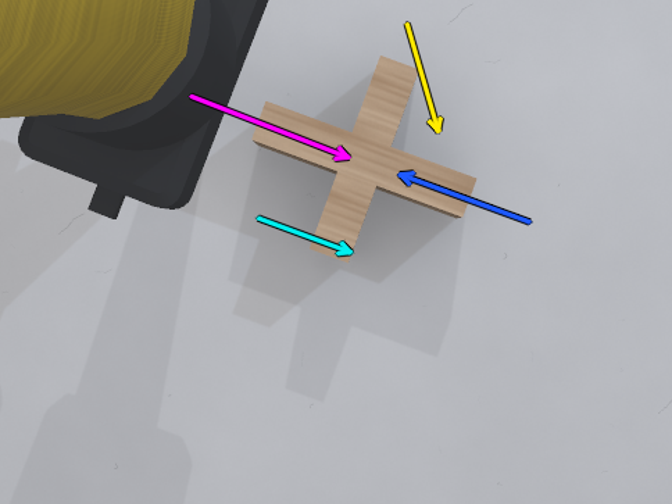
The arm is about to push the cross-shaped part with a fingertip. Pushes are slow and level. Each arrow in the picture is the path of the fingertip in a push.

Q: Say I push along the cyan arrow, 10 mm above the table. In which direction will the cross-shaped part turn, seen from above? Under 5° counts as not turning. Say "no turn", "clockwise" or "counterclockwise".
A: counterclockwise
